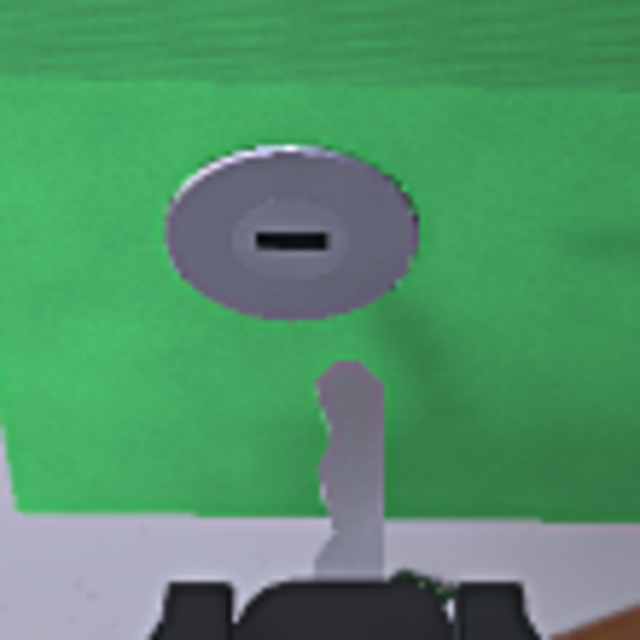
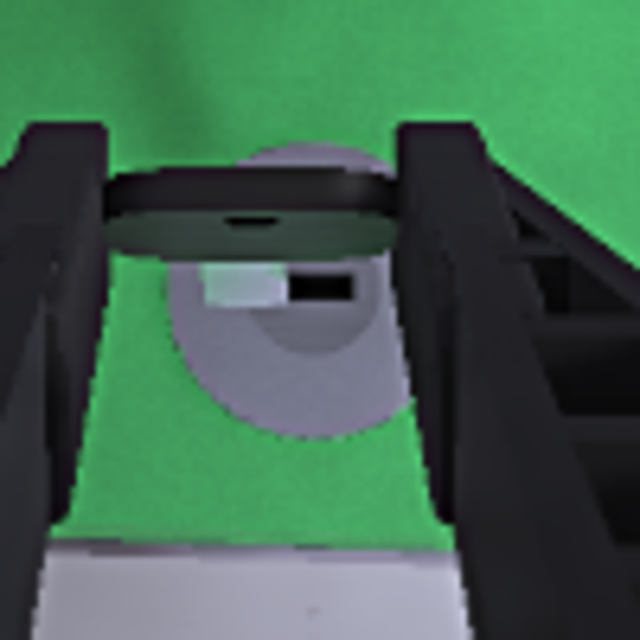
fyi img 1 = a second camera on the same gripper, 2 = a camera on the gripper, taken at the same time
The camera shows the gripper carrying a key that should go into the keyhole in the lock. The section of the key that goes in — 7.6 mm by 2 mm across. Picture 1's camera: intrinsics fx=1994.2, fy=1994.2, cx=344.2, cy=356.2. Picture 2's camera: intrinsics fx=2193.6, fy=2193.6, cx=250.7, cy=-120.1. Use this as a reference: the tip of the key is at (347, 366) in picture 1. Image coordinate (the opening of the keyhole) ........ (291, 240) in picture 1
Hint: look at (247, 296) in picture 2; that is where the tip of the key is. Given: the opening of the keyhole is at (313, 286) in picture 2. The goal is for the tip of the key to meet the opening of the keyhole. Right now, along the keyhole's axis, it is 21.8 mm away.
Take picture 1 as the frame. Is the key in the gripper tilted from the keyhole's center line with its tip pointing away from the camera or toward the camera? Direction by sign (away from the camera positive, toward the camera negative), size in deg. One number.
-1
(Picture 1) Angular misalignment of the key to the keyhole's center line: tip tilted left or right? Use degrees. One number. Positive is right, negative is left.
0
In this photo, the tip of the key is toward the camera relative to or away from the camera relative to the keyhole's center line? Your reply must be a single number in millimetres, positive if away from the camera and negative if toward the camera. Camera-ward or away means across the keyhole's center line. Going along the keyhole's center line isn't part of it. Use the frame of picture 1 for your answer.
-3.9
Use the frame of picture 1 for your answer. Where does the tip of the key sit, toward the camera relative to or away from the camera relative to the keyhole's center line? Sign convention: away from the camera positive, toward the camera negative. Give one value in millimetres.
-3.9
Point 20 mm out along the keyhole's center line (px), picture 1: (288, 375)
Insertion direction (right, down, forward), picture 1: [0.00, -0.77, 0.63]
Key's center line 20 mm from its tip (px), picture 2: (249, 259)
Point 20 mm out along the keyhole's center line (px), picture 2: (319, 257)
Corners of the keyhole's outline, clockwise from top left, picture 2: (271, 271), (355, 273), (355, 302), (270, 299)
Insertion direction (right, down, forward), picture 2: [0.00, 0.31, 0.95]
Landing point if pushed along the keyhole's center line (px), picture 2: (248, 324)
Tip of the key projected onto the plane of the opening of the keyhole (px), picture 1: (347, 218)
